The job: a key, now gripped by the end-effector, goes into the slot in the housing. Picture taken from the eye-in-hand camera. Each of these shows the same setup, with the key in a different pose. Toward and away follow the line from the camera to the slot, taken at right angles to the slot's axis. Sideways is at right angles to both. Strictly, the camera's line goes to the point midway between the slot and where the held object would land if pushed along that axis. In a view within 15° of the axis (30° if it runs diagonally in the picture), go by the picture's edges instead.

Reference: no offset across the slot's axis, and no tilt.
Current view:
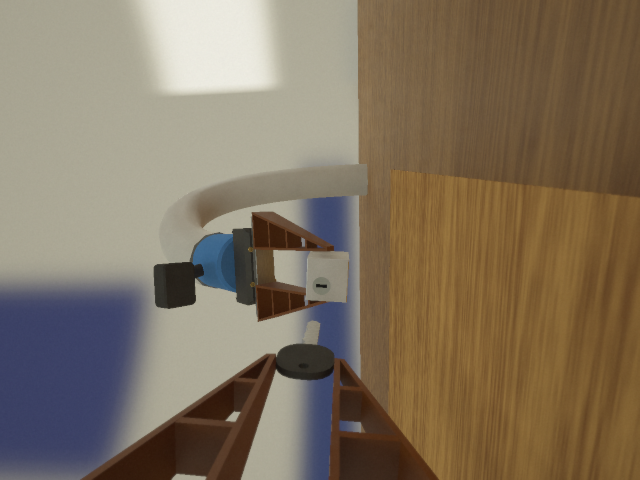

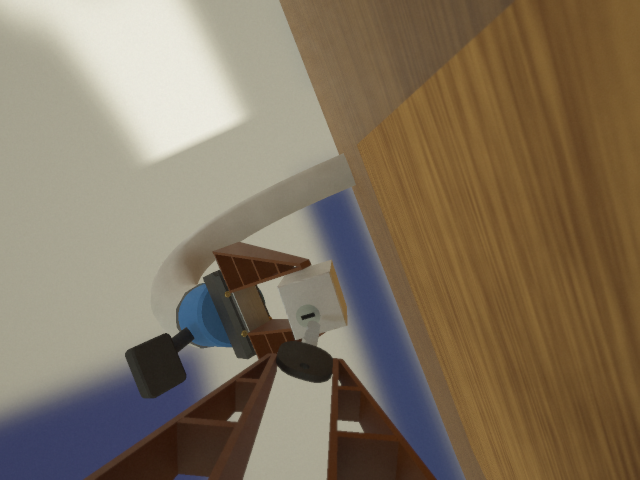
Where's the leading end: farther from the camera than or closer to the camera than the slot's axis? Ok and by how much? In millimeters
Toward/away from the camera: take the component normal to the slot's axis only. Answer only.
0 mm
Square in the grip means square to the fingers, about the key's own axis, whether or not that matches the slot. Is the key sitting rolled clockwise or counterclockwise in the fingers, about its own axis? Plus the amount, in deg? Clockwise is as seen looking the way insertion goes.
clockwise, 13°

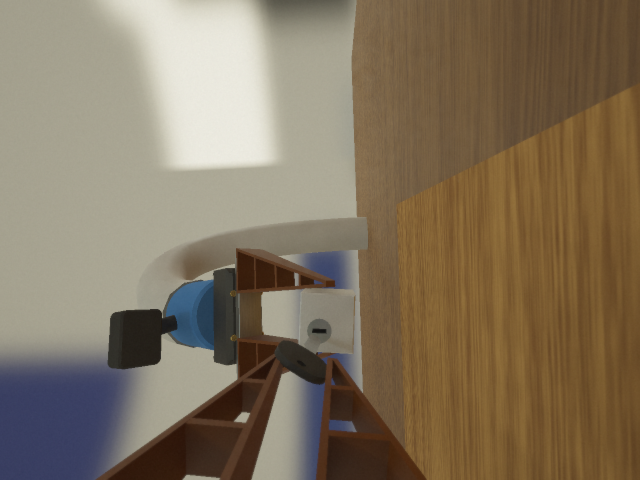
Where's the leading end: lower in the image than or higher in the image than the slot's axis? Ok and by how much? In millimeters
lower, 2 mm
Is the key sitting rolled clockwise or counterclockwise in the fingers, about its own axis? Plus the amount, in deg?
clockwise, 27°

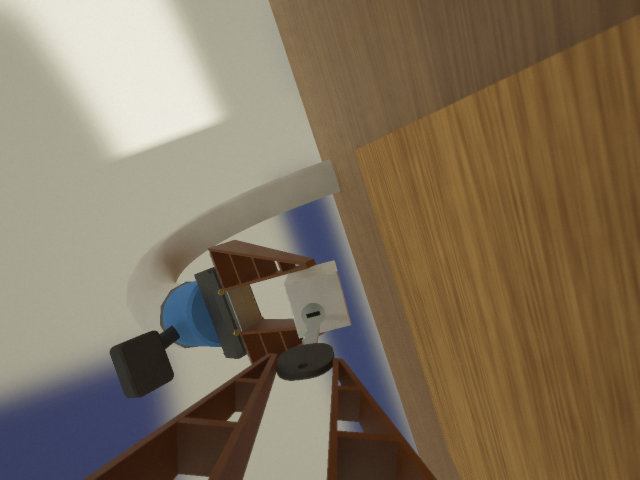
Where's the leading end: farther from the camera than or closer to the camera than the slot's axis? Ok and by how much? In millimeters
farther, 1 mm
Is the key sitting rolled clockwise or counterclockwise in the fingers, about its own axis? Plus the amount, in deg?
counterclockwise, 13°

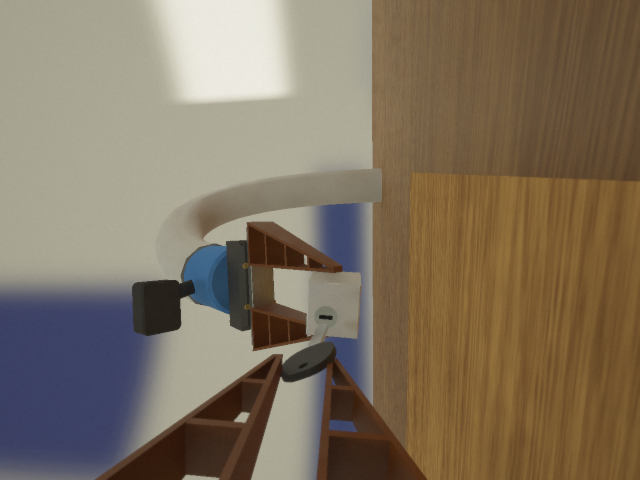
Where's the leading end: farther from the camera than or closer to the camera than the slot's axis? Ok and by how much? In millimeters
closer, 1 mm
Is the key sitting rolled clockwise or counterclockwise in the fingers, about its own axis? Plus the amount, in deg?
counterclockwise, 27°

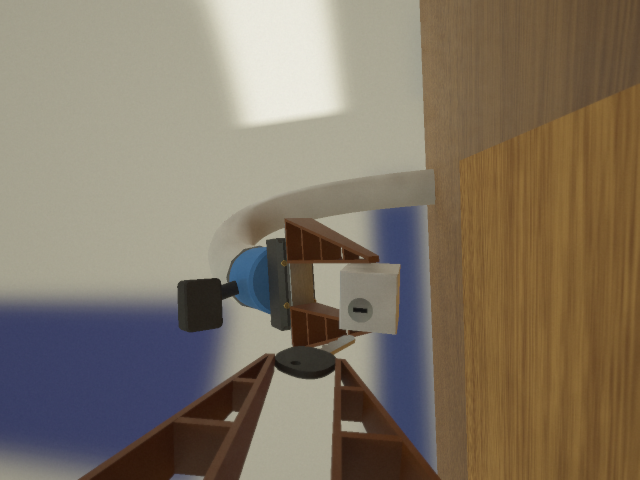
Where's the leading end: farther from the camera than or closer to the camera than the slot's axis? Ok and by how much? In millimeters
farther, 12 mm
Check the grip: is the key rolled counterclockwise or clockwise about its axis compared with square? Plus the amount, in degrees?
clockwise, 2°
